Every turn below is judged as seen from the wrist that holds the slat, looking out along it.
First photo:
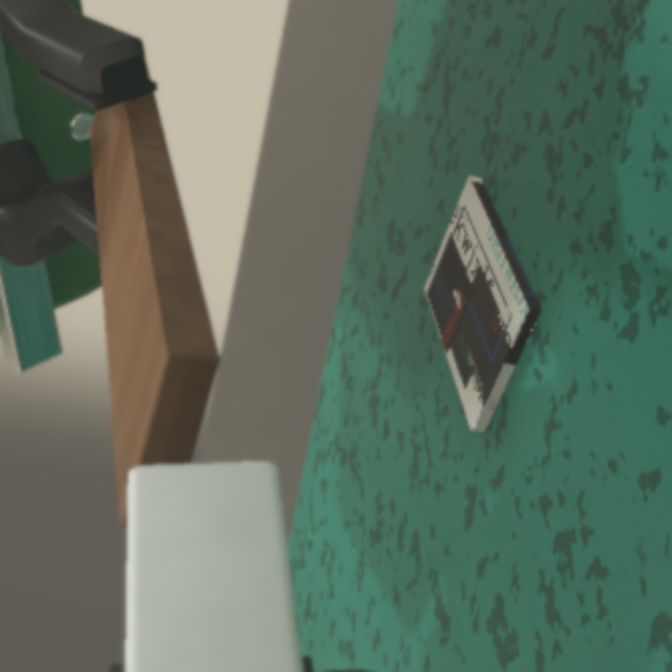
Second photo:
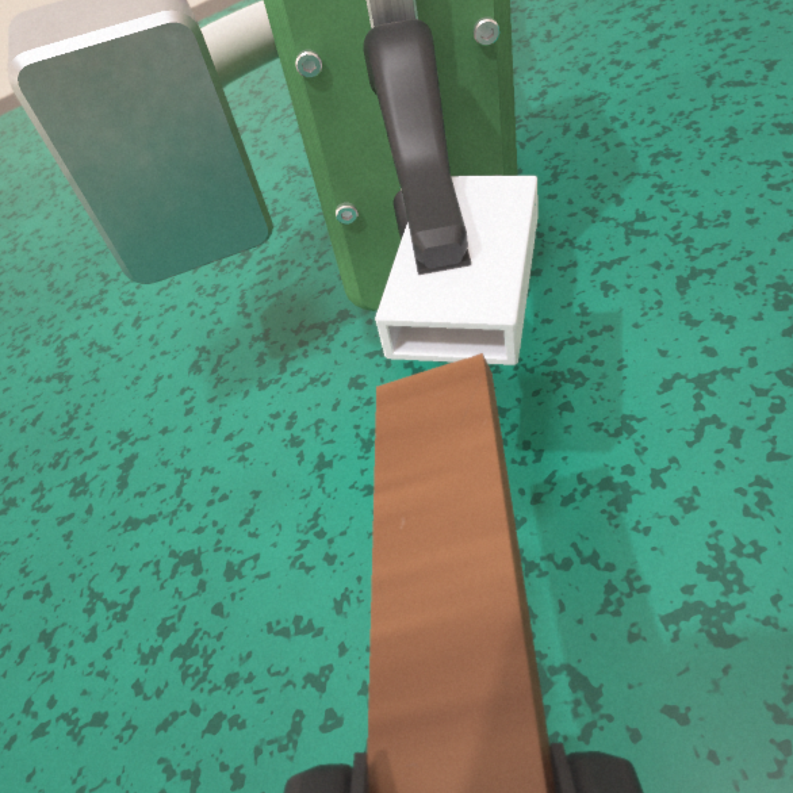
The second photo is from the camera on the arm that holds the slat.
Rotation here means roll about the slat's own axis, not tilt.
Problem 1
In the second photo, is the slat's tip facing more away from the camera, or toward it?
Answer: away
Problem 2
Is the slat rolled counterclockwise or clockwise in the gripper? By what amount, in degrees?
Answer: counterclockwise, 21°
